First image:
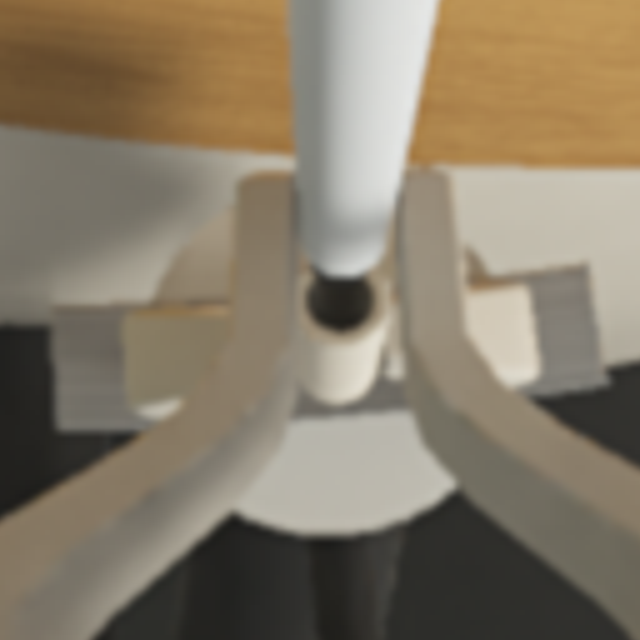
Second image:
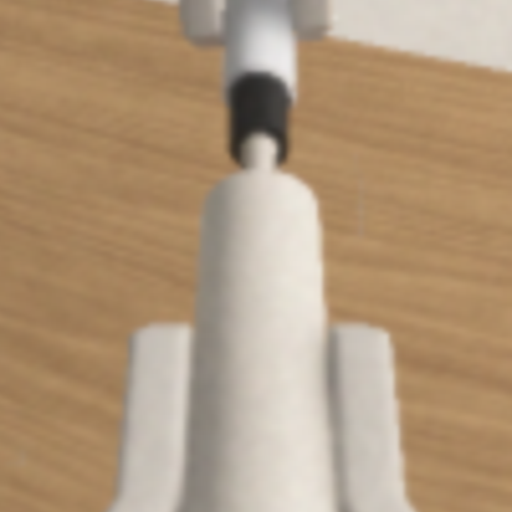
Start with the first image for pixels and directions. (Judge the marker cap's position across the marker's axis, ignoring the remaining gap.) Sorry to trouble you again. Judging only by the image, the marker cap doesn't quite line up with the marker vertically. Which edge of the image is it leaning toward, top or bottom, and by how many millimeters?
Bottom, 1.9 mm

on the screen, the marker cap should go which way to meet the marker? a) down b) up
b

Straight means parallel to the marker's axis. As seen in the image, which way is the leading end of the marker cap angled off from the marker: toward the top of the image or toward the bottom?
top

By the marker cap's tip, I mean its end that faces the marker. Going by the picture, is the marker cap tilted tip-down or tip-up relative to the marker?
tip-up
